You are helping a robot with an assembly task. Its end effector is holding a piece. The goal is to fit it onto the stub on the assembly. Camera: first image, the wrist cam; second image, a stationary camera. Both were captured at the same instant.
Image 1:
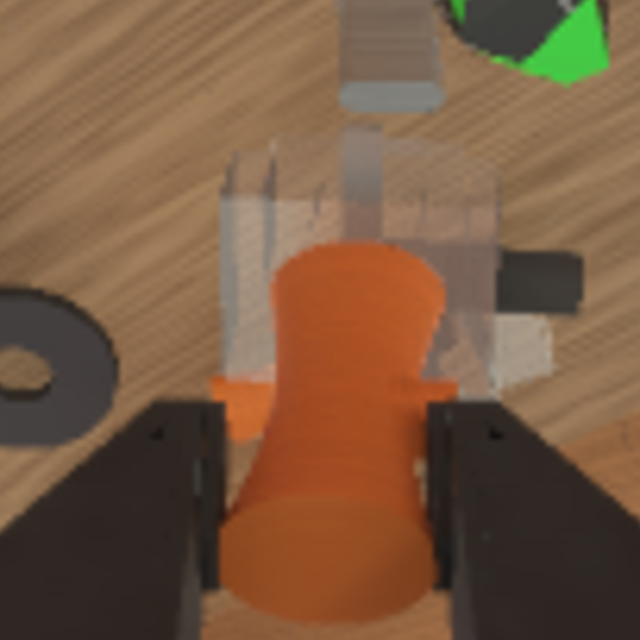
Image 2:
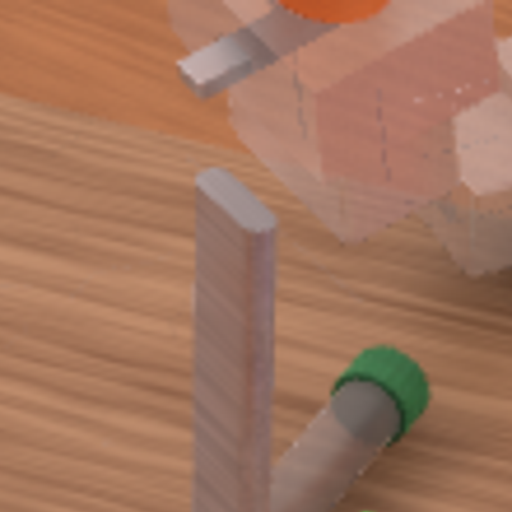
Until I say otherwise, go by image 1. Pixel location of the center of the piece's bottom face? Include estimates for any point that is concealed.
(370, 193)

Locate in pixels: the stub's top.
(391, 96)

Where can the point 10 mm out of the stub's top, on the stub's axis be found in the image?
(394, 143)

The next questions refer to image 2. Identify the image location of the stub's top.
(236, 199)

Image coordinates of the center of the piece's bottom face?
(345, 156)

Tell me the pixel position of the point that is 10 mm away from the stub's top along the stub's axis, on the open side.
(237, 118)

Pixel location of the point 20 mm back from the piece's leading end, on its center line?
(328, 13)

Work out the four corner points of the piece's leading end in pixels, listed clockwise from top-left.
(228, 127), (342, 64), (464, 186), (348, 250)

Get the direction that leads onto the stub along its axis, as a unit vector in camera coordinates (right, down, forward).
[0.01, 0.70, 0.72]

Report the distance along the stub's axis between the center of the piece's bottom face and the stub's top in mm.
2.2 mm

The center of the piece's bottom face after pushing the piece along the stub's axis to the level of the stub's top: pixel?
(345, 174)

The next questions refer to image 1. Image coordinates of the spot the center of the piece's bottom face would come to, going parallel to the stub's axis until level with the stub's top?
(370, 182)

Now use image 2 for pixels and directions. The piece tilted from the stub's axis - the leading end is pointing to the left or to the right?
Right

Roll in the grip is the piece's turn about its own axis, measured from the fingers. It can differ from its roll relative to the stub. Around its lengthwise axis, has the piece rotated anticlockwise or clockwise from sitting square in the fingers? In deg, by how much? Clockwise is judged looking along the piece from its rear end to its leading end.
0°

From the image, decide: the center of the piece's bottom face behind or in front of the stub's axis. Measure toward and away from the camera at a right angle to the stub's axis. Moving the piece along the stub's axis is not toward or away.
Behind

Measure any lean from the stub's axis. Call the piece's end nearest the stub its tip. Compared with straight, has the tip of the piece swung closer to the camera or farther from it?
farther
